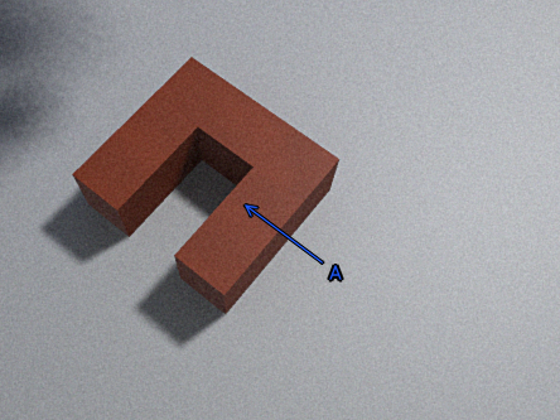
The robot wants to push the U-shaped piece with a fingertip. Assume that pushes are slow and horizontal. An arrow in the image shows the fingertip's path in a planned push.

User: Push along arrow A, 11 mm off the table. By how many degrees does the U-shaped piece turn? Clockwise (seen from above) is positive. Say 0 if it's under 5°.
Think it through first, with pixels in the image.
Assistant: The push goes from [322, 262] to [246, 205].
In the image, it goes mostly left.
The center of mass is at [214, 176].
The push's line passes through the center of mass.
Pushing left, through the center of mass, slides it with almost no turn.
Answer: 0
